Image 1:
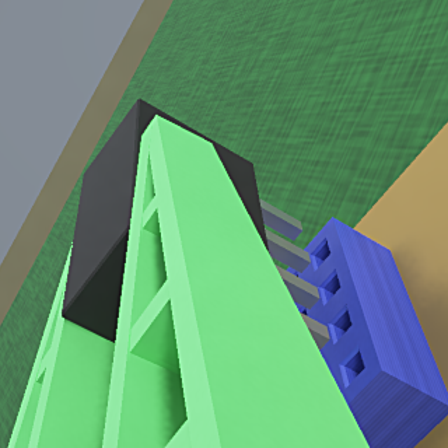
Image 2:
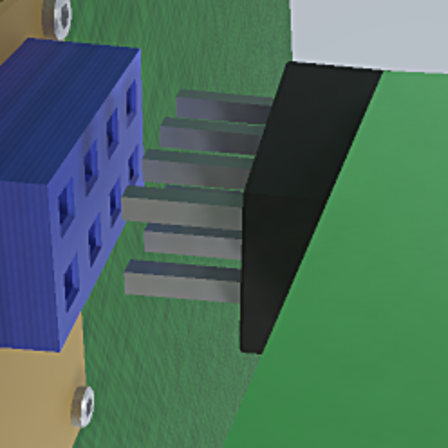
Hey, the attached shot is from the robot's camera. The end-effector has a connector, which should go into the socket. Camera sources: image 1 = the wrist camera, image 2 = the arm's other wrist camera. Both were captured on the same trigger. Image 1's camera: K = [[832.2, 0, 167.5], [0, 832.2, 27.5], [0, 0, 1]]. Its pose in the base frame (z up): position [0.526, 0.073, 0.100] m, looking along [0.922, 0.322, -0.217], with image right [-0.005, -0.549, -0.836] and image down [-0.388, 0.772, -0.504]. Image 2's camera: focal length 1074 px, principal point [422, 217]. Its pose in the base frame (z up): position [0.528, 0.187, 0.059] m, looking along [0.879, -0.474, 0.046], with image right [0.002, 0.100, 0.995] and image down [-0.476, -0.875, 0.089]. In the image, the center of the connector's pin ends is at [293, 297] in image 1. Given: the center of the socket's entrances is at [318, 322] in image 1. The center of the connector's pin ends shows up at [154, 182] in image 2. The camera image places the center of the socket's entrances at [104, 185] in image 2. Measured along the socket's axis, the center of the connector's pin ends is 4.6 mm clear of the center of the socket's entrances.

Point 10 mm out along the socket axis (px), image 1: [264, 293]
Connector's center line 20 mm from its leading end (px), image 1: [183, 238]
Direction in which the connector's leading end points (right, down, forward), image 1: [0.84, 0.50, 0.22]
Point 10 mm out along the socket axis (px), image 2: [203, 194]
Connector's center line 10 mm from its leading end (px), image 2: [252, 191]
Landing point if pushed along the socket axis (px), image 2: [110, 178]
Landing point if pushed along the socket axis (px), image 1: [317, 310]
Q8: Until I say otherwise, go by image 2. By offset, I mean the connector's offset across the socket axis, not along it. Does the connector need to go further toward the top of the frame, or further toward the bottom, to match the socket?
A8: Further toward the bottom
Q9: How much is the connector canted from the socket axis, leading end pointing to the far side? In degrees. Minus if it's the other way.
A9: 0
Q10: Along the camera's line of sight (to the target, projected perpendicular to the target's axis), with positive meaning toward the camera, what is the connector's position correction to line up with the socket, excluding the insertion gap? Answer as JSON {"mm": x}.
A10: {"mm": 2}
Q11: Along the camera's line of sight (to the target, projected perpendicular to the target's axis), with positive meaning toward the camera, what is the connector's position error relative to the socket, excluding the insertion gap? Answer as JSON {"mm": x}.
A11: {"mm": -2}
